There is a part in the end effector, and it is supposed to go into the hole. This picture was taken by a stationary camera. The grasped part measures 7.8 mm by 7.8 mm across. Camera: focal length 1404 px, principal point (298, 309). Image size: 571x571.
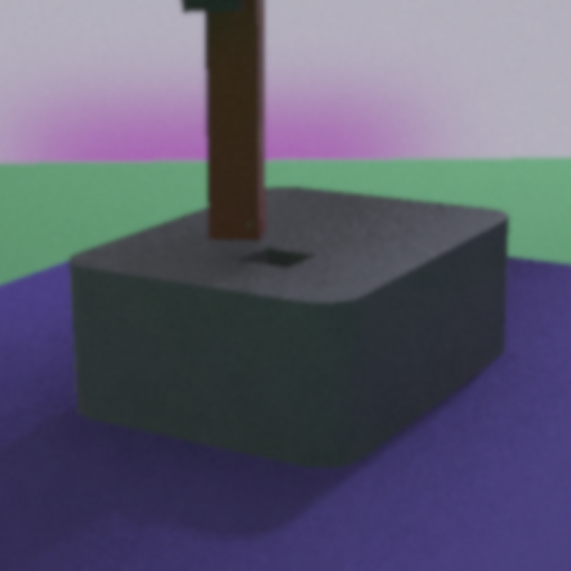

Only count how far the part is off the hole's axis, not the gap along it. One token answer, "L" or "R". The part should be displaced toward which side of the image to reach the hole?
R
